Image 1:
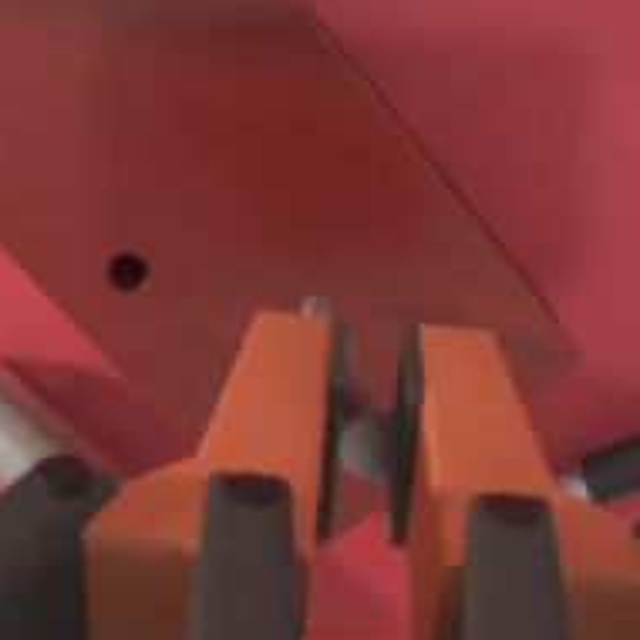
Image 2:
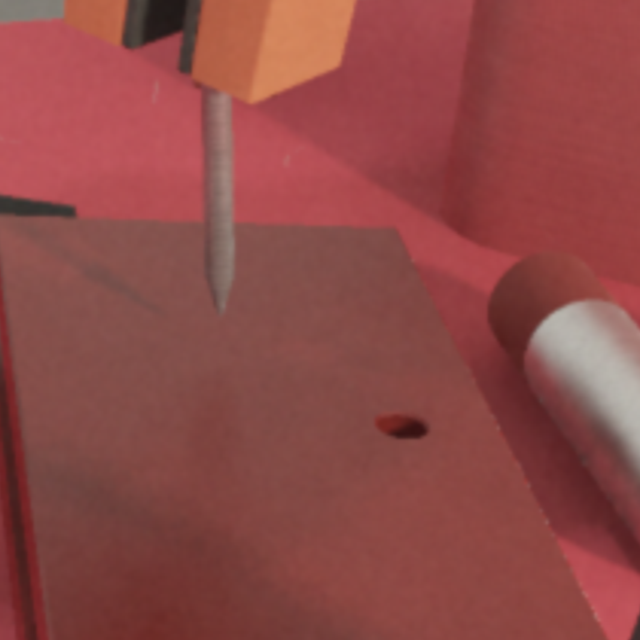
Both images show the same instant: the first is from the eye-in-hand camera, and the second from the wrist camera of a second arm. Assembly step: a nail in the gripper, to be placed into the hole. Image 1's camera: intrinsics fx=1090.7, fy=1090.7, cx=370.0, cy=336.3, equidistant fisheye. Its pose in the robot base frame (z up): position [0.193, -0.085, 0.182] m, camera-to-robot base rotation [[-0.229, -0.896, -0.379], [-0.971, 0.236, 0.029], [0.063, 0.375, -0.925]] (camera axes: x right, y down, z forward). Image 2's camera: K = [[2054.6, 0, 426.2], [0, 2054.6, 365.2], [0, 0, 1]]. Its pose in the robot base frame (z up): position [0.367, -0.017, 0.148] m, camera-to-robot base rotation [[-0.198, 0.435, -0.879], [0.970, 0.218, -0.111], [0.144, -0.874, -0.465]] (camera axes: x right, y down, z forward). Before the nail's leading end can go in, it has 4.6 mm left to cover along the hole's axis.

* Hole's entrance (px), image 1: (127, 273)
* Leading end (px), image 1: (309, 295)
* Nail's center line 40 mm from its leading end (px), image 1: (361, 415)
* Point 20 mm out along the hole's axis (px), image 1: (106, 320)
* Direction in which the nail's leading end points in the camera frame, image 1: [-0.20, -0.38, 0.90]
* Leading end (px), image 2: (220, 315)
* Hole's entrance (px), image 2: (402, 424)
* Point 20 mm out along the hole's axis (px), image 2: (425, 279)
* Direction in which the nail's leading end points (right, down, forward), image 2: [-0.02, 0.92, 0.40]
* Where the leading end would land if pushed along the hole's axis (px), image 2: (216, 346)
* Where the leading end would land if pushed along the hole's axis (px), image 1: (309, 285)
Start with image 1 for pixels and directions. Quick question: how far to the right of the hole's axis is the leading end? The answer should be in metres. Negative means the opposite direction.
0.0278
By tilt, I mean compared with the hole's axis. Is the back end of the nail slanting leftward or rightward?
It slants rightward.
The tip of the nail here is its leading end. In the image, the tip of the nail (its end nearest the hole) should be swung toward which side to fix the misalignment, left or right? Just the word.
right
